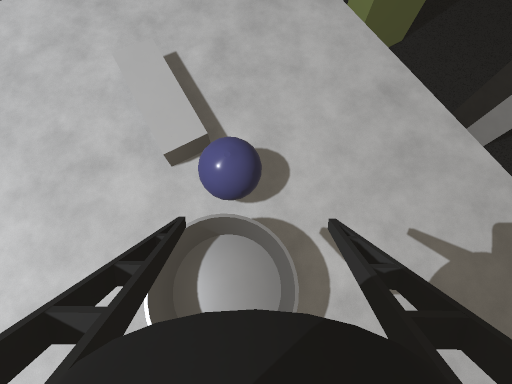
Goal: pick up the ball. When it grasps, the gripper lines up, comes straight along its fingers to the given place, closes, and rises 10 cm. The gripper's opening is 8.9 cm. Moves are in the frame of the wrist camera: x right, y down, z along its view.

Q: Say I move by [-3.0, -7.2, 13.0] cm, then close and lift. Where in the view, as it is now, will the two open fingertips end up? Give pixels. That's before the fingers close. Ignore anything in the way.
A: [188, 143] and [270, 143]

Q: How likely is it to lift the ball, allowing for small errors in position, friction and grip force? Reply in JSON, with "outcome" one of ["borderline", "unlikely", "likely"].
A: {"outcome": "unlikely"}
